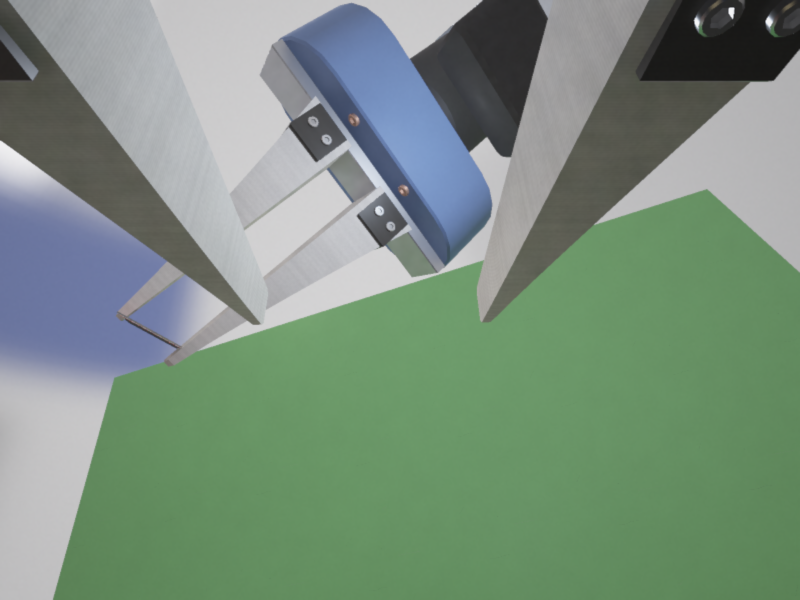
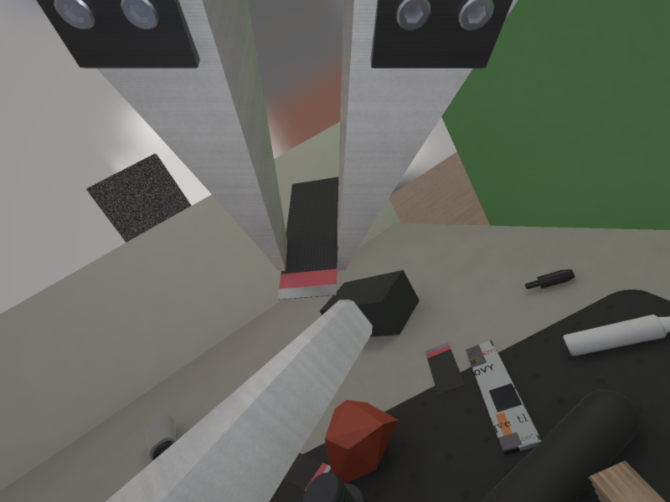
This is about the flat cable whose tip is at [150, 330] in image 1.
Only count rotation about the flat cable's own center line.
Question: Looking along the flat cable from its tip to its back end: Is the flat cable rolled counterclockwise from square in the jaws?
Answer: yes
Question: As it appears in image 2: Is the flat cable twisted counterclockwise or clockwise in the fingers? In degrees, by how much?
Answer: counterclockwise, 15 degrees
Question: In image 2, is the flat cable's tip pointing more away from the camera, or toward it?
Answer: toward
